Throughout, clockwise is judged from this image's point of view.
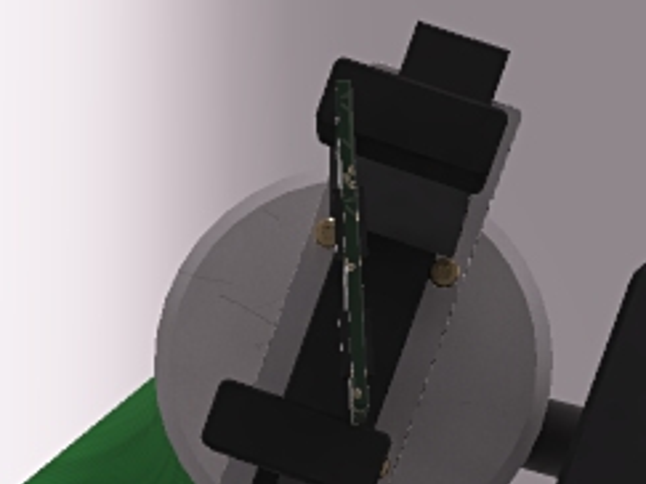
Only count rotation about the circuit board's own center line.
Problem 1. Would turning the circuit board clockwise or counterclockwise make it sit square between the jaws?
Clockwise
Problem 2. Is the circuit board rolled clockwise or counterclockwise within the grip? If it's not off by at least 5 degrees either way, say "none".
Counterclockwise
